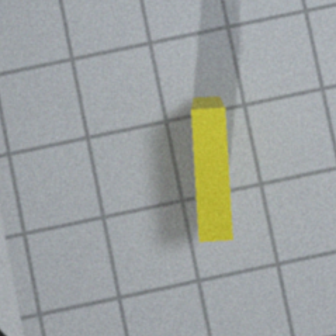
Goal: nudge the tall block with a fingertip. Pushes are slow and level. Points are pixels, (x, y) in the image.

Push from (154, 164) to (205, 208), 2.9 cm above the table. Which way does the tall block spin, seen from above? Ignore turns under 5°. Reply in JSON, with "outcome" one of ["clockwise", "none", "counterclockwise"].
{"outcome": "counterclockwise"}
